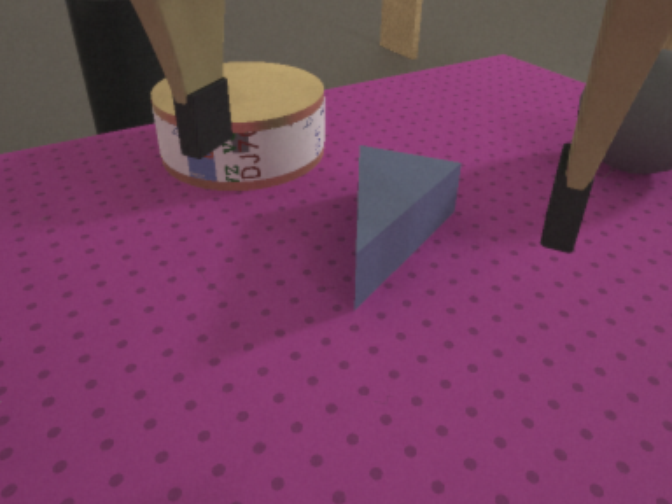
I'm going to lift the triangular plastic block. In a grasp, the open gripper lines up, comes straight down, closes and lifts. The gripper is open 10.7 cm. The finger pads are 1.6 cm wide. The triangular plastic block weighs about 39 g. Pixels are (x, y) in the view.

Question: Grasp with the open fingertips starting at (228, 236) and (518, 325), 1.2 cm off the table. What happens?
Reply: It's held firmly, and lifts cleanly.
